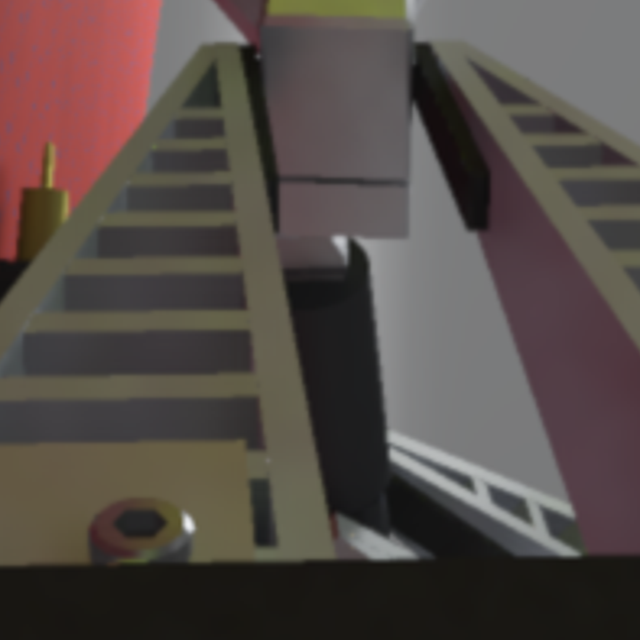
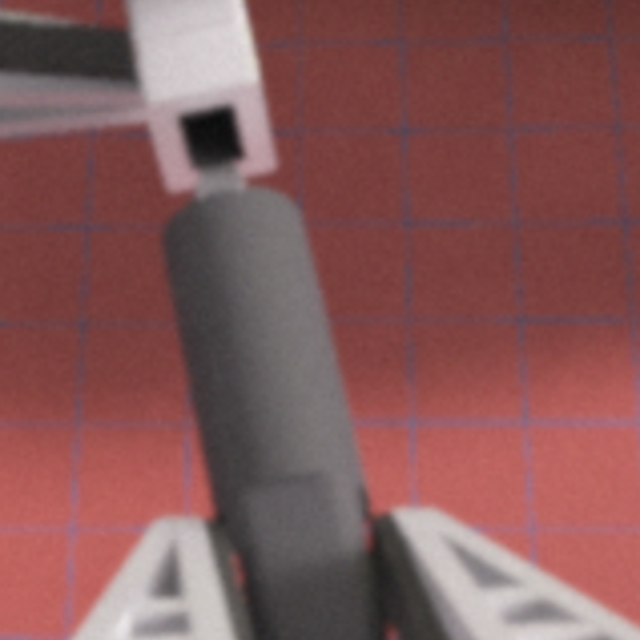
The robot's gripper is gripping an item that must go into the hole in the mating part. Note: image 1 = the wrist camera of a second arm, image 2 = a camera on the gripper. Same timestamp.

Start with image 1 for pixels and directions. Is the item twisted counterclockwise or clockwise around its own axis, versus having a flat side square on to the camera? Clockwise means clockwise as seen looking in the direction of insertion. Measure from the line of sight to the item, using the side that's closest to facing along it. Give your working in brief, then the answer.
Across its tip, its midline runs from (271, 228) to (330, 225)
Square to the camera, that would run from (271, 230) to (330, 223)
So it's rolled about 7° counterclockwise
Answer: Counterclockwise
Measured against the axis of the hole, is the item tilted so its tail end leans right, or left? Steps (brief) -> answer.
Tip at (301, 227)
30 mm back along its center line: (329, 450)
If it were straight, that would be at (303, 454)
The difference has a component of 26.6 px right
At about 9.58 px/mm, that's 26.6 / 9.58 = 2.8 mm
Its tail end leans asin(2.8 / 30) = 5° that way, so its tip points left
Answer: Right
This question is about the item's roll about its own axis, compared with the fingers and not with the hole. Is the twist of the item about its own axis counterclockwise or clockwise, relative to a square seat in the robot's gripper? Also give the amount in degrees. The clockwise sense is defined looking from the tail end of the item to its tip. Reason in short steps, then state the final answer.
Across its tip, its midline runs from (271, 228) to (330, 225)
Square in the fingers, that would run from (271, 231) to (330, 222)
So it's rolled about 10° counterclockwise
Answer: Counterclockwise, 10°
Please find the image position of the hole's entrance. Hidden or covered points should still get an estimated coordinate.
(337, 204)
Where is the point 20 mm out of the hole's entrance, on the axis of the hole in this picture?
(336, 362)
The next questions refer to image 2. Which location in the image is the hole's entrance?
(212, 137)
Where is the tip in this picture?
(221, 186)
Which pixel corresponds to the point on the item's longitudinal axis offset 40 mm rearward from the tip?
(312, 602)
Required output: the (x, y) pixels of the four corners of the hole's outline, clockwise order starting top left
(174, 114), (234, 101), (248, 160), (190, 173)
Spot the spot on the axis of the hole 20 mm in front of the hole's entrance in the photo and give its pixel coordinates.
(252, 341)
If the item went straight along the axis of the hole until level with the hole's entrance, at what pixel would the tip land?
(216, 160)
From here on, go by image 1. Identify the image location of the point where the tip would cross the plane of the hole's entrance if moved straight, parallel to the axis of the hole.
(301, 204)
